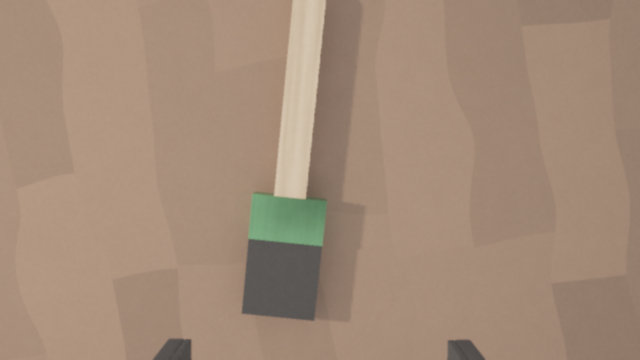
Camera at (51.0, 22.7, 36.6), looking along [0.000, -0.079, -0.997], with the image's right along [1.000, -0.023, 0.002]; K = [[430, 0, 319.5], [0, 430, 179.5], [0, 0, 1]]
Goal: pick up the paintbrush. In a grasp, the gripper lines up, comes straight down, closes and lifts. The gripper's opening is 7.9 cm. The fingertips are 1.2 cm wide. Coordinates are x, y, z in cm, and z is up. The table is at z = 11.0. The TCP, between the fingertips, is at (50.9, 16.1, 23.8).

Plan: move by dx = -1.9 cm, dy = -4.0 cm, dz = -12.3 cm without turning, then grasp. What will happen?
It slips out as the fingers close.

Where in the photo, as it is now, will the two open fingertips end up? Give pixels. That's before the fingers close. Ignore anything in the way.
(224, 320) and (355, 321)

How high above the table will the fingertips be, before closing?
0.4 cm

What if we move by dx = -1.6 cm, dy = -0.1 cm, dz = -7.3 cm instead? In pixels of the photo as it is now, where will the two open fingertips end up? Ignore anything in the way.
(203, 285) and (368, 286)

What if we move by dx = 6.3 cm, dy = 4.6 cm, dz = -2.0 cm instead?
(384, 196) and (610, 197)
